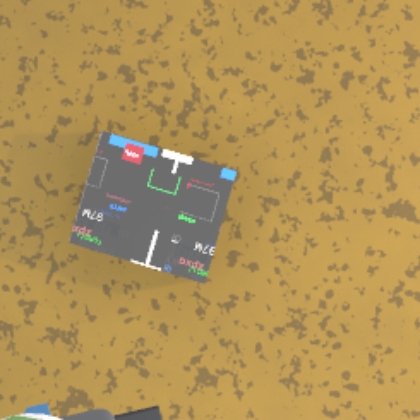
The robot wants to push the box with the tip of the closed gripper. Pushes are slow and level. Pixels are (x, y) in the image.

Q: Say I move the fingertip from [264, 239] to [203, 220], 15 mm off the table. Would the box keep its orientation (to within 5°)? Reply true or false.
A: true
